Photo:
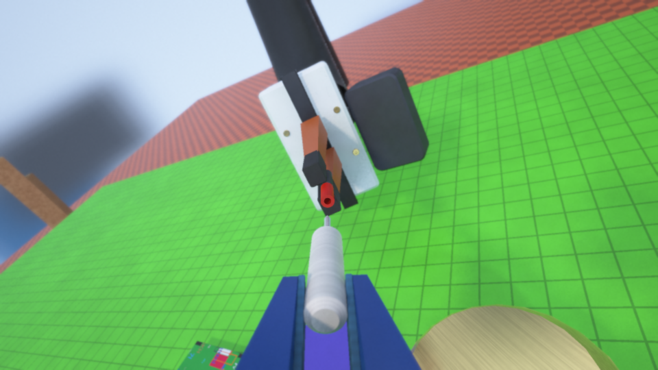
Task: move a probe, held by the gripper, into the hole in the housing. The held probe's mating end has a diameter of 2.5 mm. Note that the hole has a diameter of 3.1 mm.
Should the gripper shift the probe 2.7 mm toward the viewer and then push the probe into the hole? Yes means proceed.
No. Tilt the probe's tail end 3 deg away from the viewer, pivoting on its tip. Then make that move, and slide it straight in.
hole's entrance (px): (327, 201)
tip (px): (327, 215)
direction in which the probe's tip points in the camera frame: [0.00, -0.29, 0.96]
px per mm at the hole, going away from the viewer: 2.1
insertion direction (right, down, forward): [-0.02, -0.34, 0.94]
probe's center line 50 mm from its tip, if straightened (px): (330, 290)
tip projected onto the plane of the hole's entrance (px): (327, 206)
